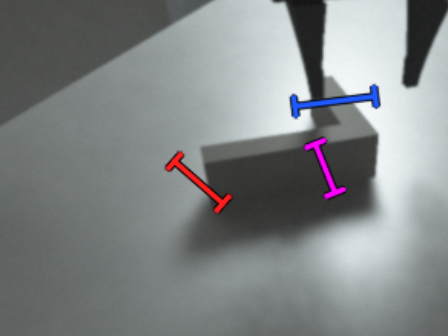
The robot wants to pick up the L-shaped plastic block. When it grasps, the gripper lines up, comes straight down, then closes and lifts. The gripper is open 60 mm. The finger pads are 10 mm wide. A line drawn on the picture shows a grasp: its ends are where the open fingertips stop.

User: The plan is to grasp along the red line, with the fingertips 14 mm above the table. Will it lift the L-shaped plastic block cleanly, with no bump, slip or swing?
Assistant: No
